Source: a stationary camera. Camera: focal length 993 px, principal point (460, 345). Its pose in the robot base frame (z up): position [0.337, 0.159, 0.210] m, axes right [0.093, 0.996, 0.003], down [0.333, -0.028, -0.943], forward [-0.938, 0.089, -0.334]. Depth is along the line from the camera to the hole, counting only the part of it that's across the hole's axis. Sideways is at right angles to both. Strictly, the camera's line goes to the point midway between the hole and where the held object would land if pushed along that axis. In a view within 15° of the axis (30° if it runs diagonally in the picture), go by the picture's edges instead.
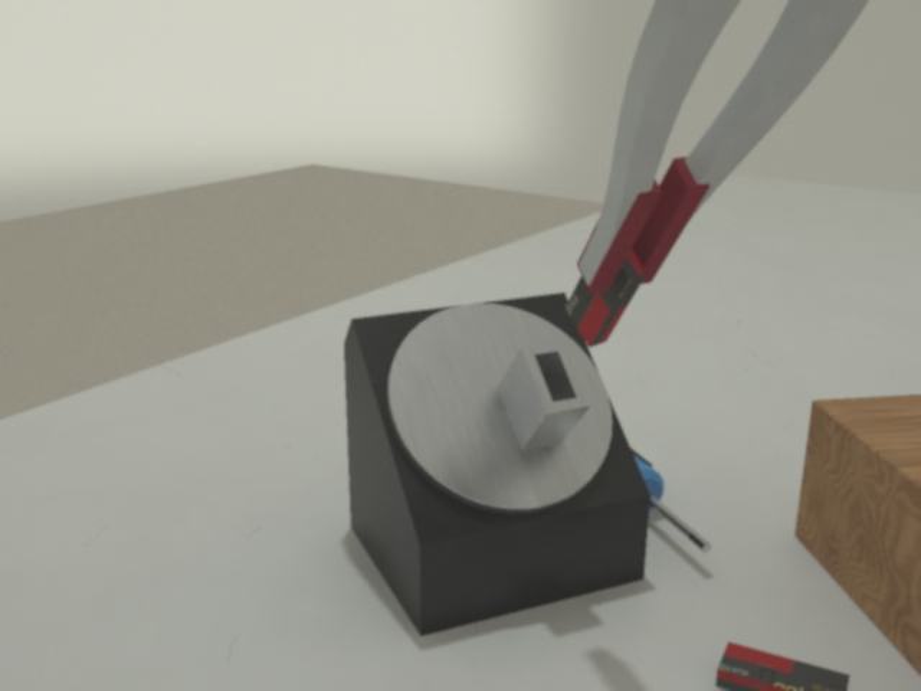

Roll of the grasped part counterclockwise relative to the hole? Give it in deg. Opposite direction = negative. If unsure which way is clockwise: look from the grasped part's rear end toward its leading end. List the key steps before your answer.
Across its leading end, its midline runs from (573, 304) to (597, 344)
Matched to the hole, that would run from (576, 304) to (594, 345)
So it's rolled about 8° counterclockwise
Answer: 8

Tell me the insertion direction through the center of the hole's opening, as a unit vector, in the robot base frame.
[-0.61, -0.20, -0.76]

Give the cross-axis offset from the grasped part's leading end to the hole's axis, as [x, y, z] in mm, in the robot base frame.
[1.7, 0.0, -1.3]

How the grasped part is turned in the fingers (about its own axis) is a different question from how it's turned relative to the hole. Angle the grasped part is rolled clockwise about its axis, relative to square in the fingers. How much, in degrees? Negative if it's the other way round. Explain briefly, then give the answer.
Across its leading end, its midline runs from (573, 304) to (597, 344)
Square in the fingers, that would run from (576, 304) to (594, 345)
So it's rolled about 8° counterclockwise
Answer: -8

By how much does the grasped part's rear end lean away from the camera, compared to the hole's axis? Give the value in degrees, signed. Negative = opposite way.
-3

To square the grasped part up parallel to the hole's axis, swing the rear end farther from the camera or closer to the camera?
Farther

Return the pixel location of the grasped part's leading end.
(585, 324)

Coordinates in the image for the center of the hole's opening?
(555, 376)

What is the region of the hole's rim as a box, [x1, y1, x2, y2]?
[534, 351, 577, 402]

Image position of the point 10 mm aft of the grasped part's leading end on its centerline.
(594, 307)

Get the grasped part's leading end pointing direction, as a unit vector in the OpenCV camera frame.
[-0.19, 0.52, 0.83]

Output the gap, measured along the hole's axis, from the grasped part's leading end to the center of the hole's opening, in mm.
29.6

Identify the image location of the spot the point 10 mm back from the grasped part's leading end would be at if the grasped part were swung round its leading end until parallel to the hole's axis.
(597, 307)
